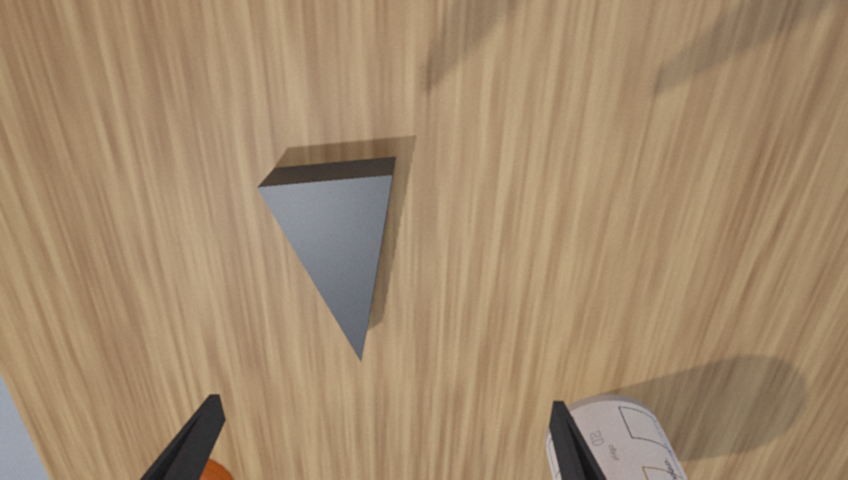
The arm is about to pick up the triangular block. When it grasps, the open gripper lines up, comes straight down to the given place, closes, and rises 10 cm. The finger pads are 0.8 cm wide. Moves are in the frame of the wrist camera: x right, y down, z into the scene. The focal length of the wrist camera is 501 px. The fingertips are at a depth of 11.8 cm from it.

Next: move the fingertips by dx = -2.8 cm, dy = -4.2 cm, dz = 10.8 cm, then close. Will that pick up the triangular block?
Yes

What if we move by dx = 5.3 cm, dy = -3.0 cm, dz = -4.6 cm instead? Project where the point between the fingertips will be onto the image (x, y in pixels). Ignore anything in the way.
[731, 311]

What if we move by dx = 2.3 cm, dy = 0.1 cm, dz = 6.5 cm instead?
[462, 353]

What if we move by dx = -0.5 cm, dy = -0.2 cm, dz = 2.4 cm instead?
[376, 375]

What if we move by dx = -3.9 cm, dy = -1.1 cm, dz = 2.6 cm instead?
[257, 339]

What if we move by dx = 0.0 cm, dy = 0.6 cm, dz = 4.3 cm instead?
[396, 384]

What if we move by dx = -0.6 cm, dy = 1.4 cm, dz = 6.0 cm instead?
[381, 391]

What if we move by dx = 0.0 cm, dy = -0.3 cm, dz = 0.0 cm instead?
[386, 399]
